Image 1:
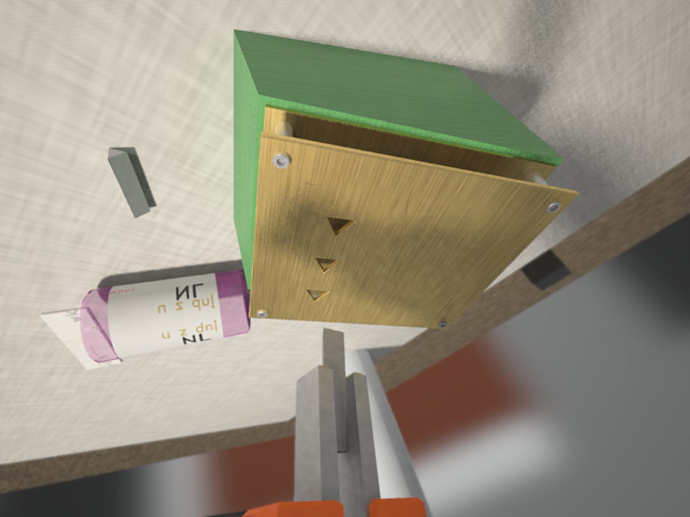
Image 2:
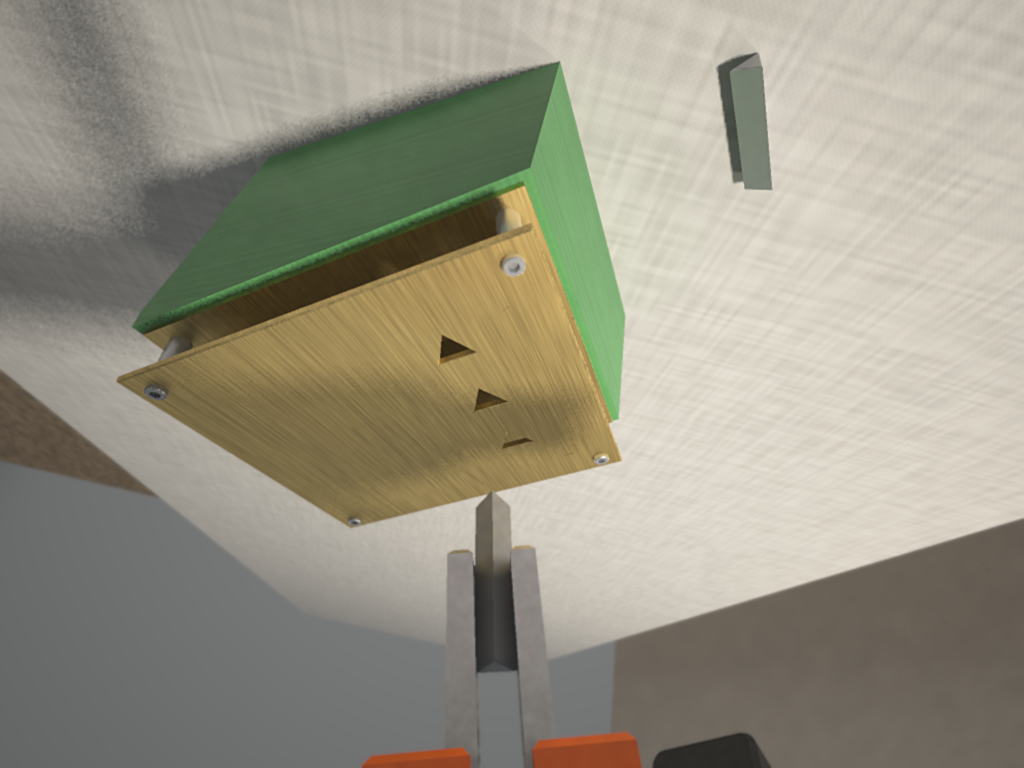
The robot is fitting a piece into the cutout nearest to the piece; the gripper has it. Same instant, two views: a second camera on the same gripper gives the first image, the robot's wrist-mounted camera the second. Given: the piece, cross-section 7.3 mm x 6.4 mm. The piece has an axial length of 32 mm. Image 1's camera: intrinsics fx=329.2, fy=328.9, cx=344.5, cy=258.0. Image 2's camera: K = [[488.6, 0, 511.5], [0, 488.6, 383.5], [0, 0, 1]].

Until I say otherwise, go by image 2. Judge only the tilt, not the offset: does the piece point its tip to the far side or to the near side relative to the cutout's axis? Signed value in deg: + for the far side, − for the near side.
+6.2
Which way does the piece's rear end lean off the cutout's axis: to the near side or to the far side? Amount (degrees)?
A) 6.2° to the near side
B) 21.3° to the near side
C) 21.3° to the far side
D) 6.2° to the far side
A
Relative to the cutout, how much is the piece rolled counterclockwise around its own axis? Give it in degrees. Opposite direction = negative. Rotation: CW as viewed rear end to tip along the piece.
-21.1
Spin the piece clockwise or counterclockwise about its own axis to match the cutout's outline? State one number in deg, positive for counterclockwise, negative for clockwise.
+21.1
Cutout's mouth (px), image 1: (326, 264)
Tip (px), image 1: (329, 331)
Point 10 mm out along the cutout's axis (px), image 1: (327, 287)
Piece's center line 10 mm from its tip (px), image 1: (330, 364)
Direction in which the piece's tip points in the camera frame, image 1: [-0.04, -0.83, 0.56]
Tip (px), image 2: (492, 500)
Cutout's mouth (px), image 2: (487, 401)
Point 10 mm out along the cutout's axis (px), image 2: (489, 435)
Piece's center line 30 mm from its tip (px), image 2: (494, 656)
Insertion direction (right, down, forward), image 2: [-0.08, -0.76, 0.64]
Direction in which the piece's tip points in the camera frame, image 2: [-0.04, -0.69, 0.72]
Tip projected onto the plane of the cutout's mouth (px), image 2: (487, 401)
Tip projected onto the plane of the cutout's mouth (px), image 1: (326, 264)
